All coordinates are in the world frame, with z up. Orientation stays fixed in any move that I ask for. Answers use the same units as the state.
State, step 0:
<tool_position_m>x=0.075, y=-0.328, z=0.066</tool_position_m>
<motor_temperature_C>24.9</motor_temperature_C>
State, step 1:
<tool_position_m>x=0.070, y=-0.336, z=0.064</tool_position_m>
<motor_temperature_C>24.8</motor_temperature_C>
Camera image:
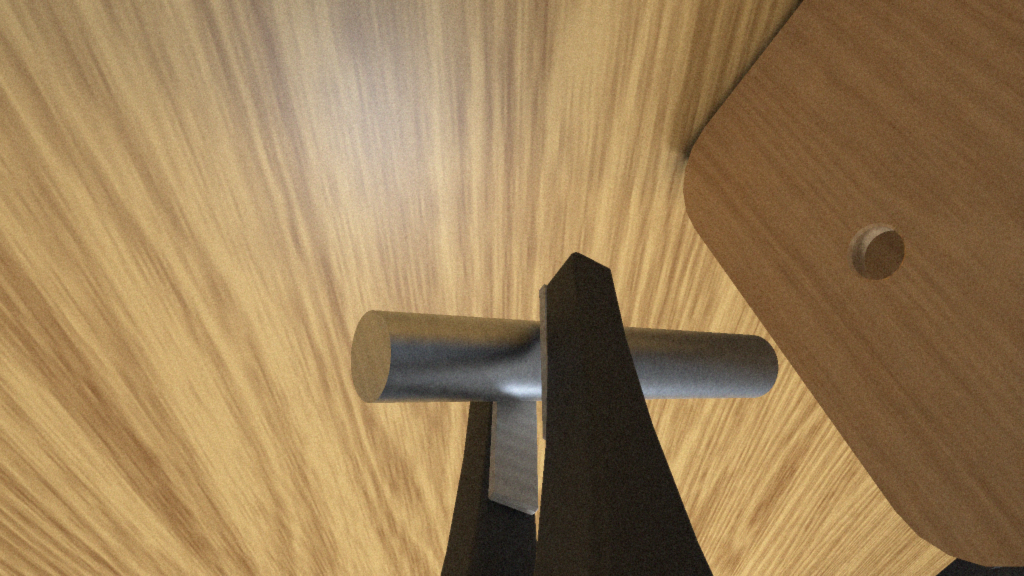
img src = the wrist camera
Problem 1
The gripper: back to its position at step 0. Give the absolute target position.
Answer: x=0.075, y=-0.328, z=0.066

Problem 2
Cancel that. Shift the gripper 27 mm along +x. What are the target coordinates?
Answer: x=0.097, y=-0.336, z=0.064

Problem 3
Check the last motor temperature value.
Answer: 24.8 C
